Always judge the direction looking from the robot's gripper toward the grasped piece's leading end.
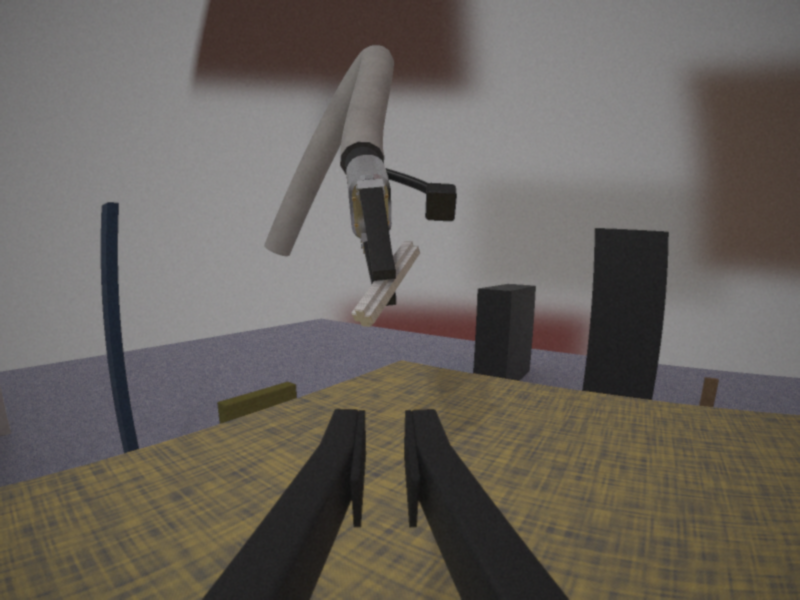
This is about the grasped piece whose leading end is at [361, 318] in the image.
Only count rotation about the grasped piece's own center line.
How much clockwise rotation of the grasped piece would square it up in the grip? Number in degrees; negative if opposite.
-16
